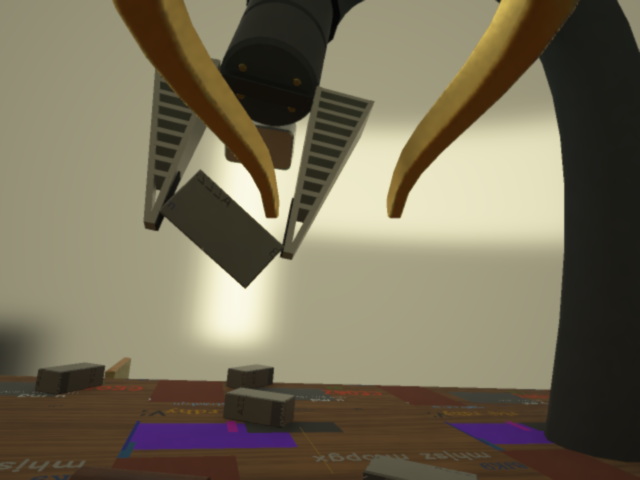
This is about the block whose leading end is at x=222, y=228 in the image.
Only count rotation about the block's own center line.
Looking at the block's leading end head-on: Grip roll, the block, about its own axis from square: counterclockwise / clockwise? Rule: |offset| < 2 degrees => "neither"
clockwise

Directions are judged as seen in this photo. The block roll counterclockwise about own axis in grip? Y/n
no
